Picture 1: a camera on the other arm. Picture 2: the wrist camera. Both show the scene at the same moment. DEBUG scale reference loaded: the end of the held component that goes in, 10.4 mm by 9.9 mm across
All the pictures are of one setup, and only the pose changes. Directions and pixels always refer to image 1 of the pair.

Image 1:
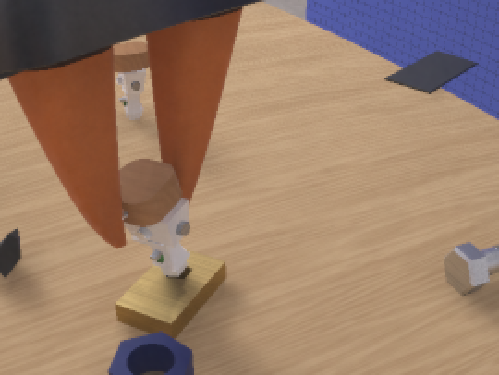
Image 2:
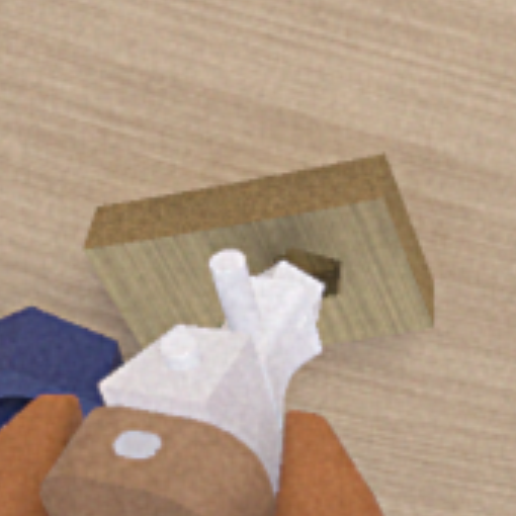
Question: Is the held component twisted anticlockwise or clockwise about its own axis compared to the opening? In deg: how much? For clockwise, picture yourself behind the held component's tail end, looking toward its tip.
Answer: Clockwise, 7 degrees
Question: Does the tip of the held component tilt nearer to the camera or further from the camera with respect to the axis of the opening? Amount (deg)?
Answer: Further, 7 degrees
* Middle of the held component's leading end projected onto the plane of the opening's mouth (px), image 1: (175, 272)

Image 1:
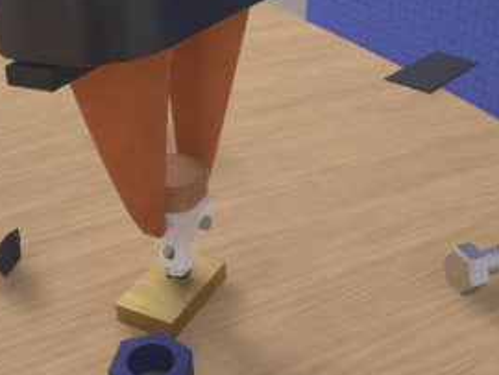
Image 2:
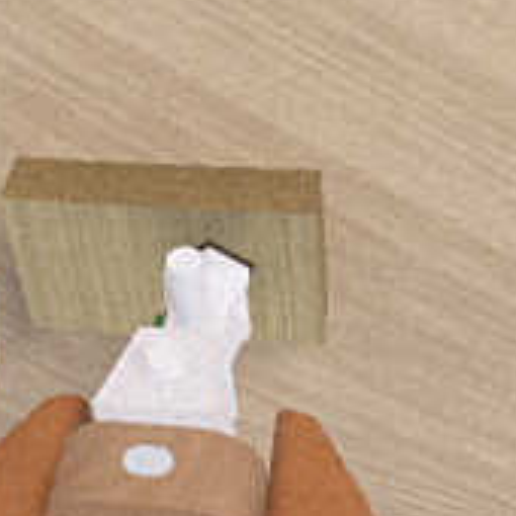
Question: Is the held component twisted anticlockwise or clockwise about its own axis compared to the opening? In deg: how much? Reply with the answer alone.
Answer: 0 degrees
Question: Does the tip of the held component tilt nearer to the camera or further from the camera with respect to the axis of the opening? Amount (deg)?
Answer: 0 degrees
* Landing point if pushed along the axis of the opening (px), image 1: (178, 270)

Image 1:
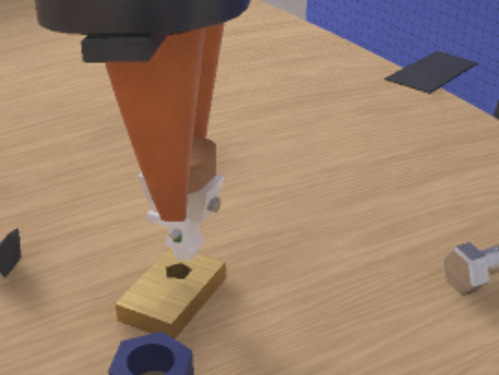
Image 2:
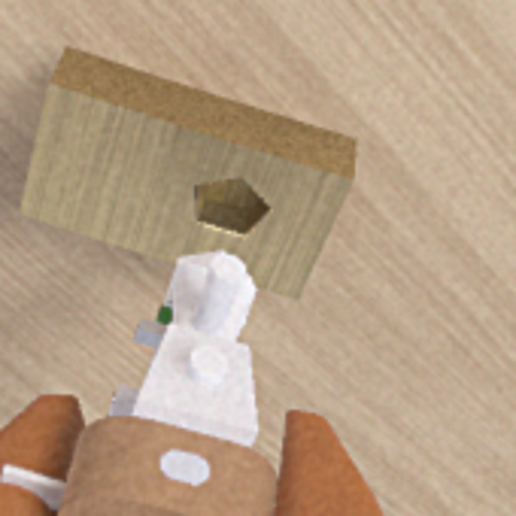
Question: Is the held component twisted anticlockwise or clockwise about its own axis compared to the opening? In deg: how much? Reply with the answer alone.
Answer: Anticlockwise, 1 degree
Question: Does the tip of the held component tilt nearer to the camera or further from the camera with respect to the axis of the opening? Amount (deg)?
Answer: 0 degrees
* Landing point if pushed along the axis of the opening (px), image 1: (186, 273)
